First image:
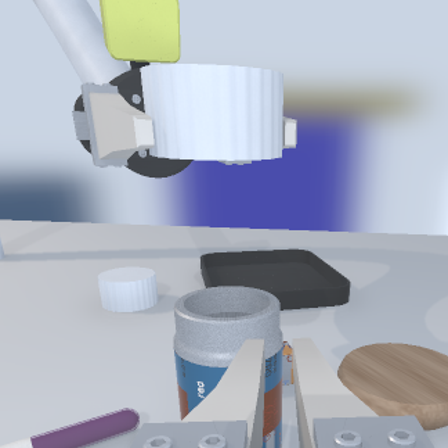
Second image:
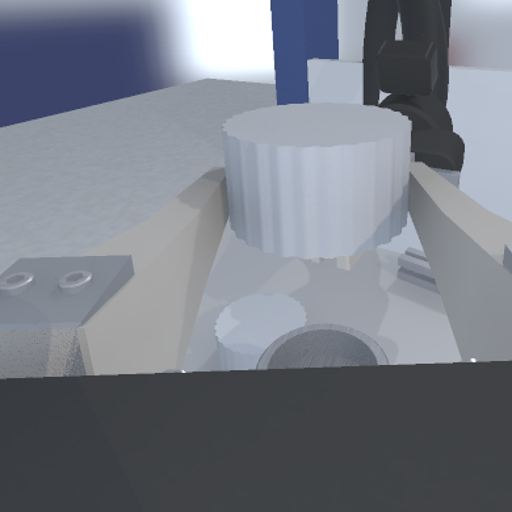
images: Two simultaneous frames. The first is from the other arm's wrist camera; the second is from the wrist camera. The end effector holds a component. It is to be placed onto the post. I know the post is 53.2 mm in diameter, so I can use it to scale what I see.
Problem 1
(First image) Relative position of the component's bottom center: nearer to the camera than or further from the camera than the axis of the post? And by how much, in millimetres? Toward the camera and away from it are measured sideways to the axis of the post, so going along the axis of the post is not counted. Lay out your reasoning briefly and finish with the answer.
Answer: The first image: bottom at [217, 154], post at [227, 301]
The second image: bottom at [319, 213], post at [322, 368]
Let g be the gap along the axis, d the offset away from the first image's camera, and s the offset to the right in the first image
s ≈ -1.7 mm
In the first image it looks 65.3 mm out along the axis: 0.94 g + 0.34 d = 65.3
In the second image it looks 46.6 mm out along the axis: 0.71 g - 0.67 d + 0.22 s = 46.6
Solving: g = 68.6 mm, d = 2.5 mm
So: 2.5 mm further
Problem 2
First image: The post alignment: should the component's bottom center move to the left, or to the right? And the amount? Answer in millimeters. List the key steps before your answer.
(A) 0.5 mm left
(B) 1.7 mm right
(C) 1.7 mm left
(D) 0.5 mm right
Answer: Bottom at [217, 154], post at [227, 301]
Gap along the axis ≈ 68.5 mm
Pushed straight on, it lands at [224, 300]
Its miss has a component of 3.4 px to the left
Scale that way ≈ 1.98 px/mm
Offset = 3.4 / 1.98 = 1.7 mm
So: B
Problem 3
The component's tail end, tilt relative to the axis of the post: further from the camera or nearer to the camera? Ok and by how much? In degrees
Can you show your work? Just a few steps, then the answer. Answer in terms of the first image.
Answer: If it were straight, the component would be seen about 88° from end-on
It's seen about 86° from end-on
Its tail end leans 88 - 86 = 2° nearer to the camera, so its bottom points further from the camera
So: 2° nearer
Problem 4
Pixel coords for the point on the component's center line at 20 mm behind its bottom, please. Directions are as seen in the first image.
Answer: [215, 104]
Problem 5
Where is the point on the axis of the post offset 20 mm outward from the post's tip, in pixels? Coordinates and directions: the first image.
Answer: [225, 262]
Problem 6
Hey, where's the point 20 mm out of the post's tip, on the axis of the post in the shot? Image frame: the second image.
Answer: [320, 326]
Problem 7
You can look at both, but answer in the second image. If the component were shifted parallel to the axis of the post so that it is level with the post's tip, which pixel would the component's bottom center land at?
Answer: [325, 373]
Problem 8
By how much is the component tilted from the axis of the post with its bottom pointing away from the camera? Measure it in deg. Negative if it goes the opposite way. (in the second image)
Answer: -2
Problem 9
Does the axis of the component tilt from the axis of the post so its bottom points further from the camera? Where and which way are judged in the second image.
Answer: No
